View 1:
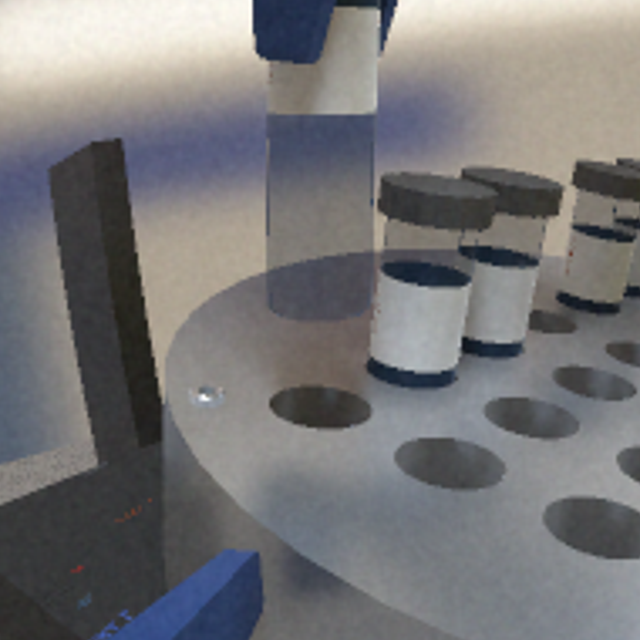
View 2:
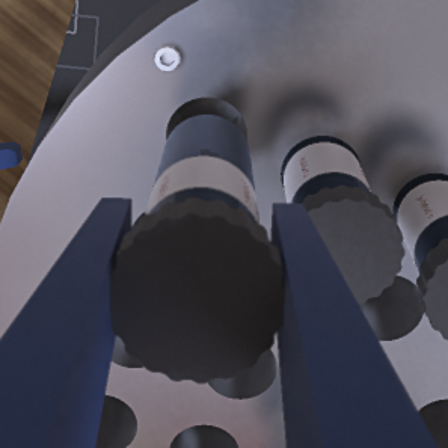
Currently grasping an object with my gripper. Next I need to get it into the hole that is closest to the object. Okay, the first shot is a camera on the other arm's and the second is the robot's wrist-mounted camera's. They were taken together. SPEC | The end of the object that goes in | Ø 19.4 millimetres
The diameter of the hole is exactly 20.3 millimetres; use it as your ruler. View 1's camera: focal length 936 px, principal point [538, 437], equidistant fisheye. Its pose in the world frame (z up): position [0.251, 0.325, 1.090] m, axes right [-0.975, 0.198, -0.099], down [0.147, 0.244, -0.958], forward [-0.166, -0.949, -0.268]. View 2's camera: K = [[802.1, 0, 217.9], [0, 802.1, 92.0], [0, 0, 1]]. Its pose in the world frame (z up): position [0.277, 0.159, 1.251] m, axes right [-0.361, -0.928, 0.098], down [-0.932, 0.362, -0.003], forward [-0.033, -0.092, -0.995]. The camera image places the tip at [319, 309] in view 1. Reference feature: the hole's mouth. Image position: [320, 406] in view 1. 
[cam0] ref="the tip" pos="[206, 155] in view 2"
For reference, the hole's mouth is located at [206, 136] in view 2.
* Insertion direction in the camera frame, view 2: [0.01, -0.30, 0.96]
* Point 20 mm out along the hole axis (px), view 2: [205, 167]
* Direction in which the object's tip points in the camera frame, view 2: [0.00, -0.18, 0.98]
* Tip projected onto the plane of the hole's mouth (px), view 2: [208, 127]
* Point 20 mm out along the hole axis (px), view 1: [331, 308]
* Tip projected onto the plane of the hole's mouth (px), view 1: [310, 403]
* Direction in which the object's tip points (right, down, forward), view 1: [-0.07, 0.92, 0.39]
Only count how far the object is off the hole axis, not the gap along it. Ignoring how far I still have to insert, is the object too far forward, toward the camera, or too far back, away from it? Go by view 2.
It's too far forward.
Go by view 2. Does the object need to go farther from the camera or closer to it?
Farther from the camera, by 2.4 mm.
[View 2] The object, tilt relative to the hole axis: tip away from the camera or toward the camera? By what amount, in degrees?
7° away
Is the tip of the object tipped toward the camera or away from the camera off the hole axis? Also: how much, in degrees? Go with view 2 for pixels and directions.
7° away
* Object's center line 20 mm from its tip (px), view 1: [320, 202]
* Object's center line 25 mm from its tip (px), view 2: [204, 189]
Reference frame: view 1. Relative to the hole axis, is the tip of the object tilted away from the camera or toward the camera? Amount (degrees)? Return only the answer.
2° toward
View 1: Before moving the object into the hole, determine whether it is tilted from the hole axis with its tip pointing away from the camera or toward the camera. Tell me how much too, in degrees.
2° toward
